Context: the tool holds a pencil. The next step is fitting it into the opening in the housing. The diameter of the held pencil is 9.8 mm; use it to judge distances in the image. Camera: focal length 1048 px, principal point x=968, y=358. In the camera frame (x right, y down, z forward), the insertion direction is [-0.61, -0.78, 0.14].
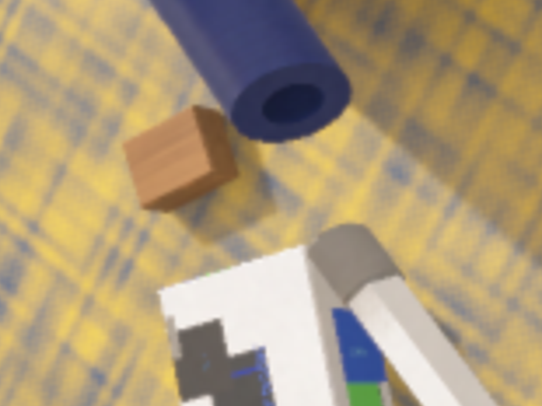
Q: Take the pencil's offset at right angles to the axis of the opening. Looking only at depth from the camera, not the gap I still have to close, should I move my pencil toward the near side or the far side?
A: Toward the far side.
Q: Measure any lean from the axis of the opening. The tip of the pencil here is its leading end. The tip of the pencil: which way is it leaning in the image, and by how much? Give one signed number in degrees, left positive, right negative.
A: 2.2°
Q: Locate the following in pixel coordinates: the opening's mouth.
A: x=293, y=104
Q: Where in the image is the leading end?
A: x=336, y=239
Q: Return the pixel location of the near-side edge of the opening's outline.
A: x=283, y=87
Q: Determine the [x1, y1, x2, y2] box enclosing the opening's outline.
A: [262, 83, 324, 124]
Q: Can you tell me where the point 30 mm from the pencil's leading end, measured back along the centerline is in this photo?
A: x=443, y=381
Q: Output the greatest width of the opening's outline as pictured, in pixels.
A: 64 px
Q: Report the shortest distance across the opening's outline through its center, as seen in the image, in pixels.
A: 38 px
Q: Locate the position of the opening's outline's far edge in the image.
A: x=304, y=120
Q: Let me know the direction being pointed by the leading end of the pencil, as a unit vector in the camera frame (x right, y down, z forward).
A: [-0.64, -0.76, 0.12]
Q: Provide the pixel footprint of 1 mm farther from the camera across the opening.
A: 3.8
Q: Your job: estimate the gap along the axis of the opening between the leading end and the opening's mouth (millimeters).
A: 32 mm
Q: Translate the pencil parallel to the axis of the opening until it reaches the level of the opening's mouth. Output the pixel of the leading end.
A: x=235, y=90
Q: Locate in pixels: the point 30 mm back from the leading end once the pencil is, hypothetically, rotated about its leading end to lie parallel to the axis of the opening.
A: x=436, y=385
